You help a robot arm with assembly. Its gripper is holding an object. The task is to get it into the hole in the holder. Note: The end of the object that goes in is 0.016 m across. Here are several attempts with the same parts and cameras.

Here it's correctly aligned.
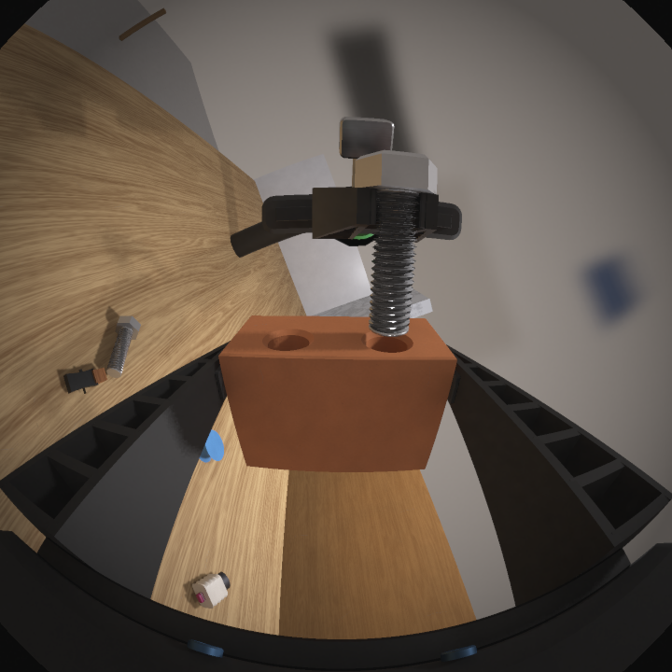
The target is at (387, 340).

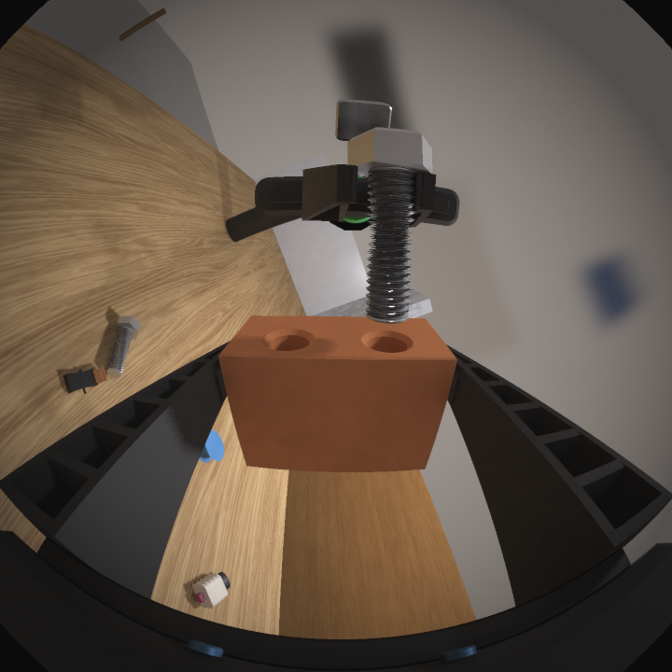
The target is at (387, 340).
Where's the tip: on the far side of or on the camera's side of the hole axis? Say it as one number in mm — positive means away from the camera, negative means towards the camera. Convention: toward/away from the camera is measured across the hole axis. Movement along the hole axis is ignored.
-5.2
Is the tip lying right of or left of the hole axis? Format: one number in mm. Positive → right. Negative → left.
-0.9
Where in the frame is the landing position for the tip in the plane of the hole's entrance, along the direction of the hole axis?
(384, 346)
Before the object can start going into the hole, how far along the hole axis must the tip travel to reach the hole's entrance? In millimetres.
11.4 mm

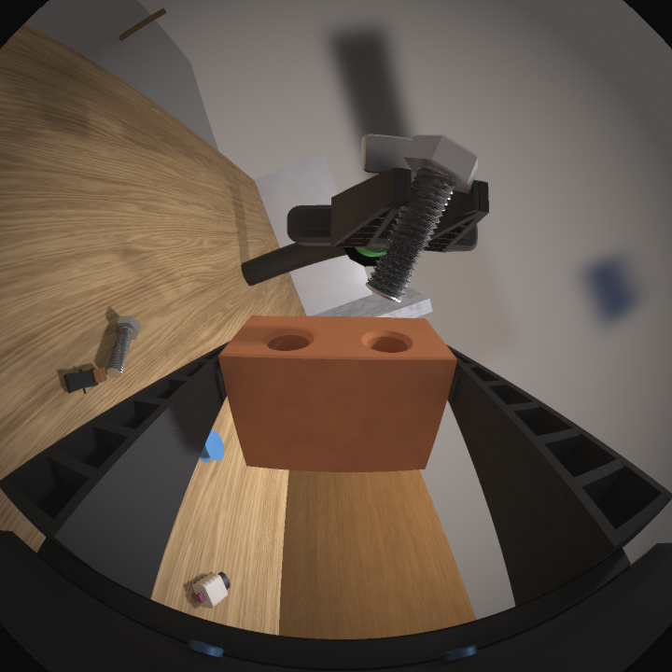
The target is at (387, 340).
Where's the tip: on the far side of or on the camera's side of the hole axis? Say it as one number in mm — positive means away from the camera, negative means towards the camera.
5.5
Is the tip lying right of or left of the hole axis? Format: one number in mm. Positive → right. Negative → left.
-3.2
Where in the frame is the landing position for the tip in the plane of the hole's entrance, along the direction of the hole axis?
(379, 334)
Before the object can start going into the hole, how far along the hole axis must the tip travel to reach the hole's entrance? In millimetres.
17.3 mm

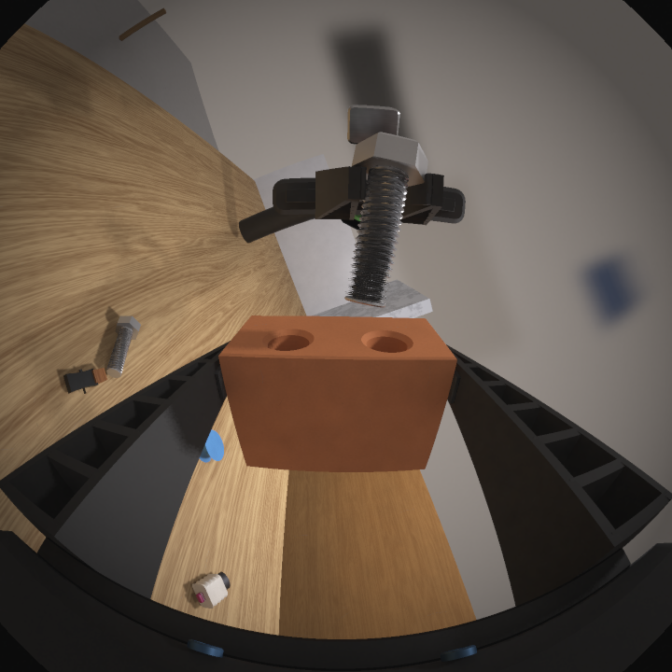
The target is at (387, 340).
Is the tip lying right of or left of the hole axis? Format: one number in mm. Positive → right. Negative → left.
-9.6
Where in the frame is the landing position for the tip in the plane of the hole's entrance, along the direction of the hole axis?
(362, 339)
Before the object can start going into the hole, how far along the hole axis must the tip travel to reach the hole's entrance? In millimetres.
14.8 mm

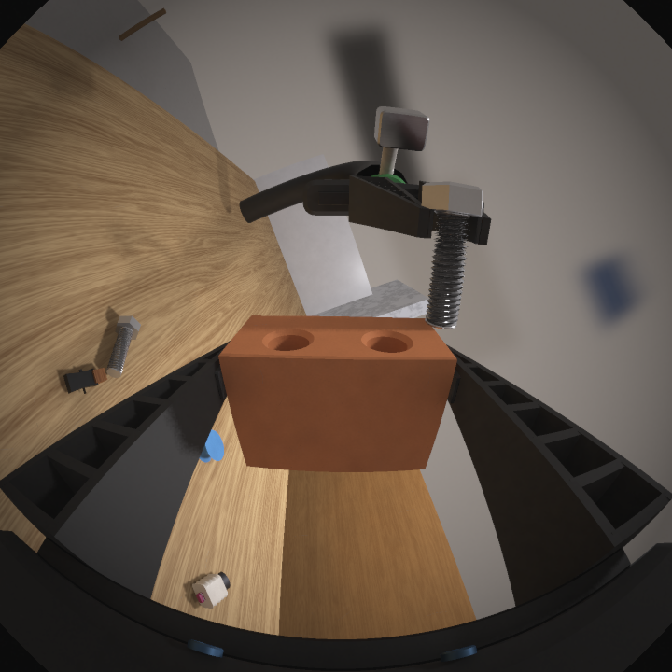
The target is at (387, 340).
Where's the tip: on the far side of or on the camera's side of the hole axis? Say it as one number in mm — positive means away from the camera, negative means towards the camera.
26.9
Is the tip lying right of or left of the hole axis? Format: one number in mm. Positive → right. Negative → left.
21.8
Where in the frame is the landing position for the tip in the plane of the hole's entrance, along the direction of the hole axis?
(440, 324)
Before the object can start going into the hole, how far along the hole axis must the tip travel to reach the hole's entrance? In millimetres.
0.4 mm

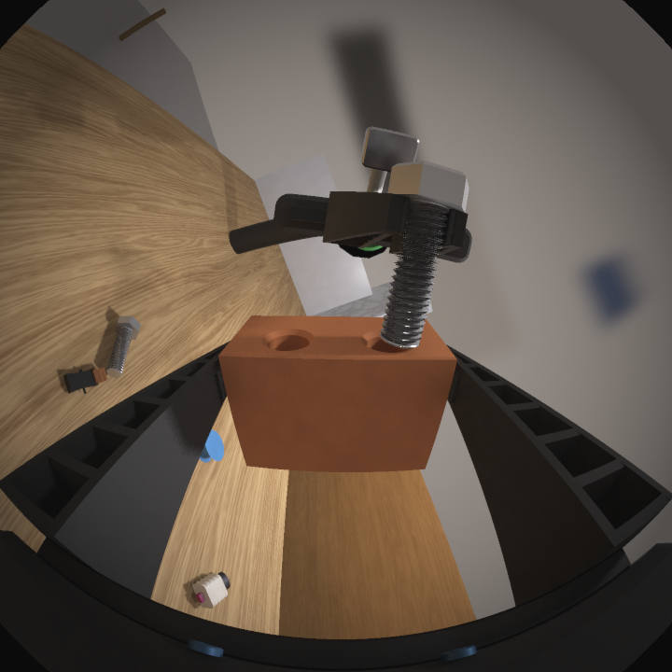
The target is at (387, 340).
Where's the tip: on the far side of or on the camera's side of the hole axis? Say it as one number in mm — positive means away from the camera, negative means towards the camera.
-2.9
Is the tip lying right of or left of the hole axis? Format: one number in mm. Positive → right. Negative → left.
4.5
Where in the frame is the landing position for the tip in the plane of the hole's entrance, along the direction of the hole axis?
(398, 344)
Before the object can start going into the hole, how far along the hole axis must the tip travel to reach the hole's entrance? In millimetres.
1.8 mm

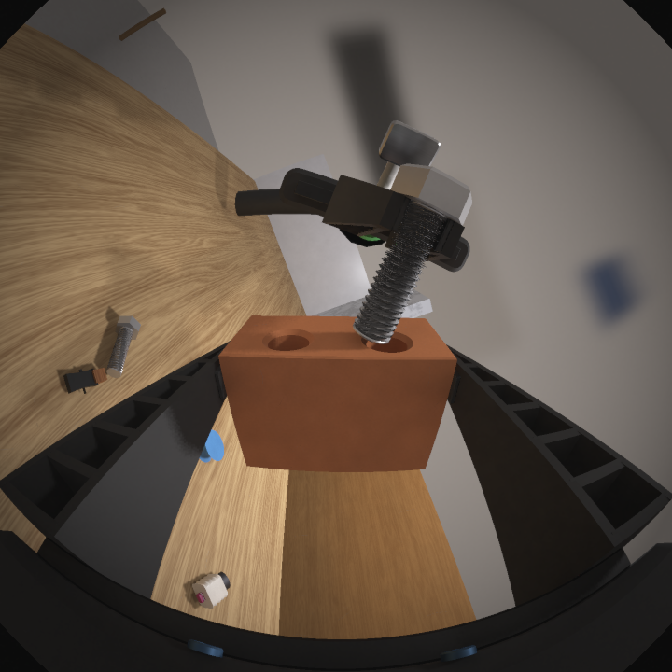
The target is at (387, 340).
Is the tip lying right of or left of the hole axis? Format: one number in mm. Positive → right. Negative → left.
-6.7
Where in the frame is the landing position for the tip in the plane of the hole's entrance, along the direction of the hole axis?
(370, 340)
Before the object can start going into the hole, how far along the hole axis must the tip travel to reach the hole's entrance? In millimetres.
2.7 mm

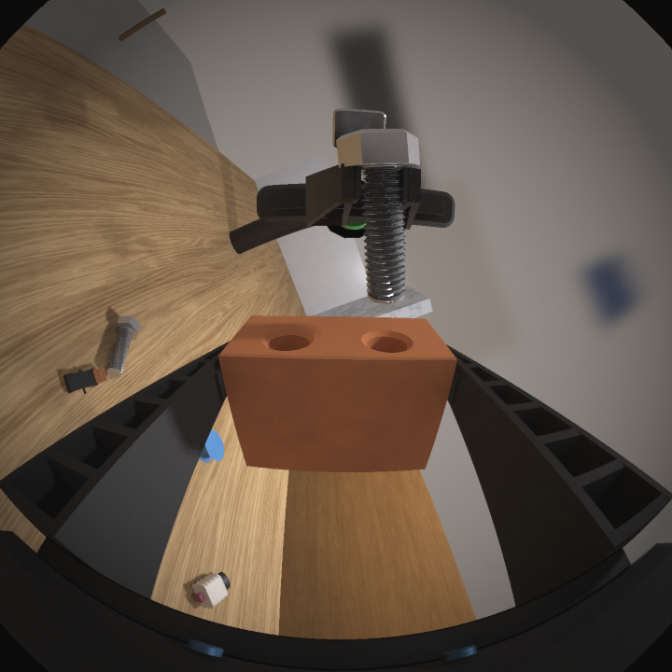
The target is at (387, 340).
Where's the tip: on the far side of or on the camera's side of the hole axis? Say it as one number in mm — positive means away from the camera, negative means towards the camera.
10.1
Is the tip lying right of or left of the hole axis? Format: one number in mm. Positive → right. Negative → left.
-1.9
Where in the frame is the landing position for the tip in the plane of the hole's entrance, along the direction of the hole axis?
(383, 330)
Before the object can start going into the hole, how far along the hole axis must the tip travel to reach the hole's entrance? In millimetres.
15.1 mm
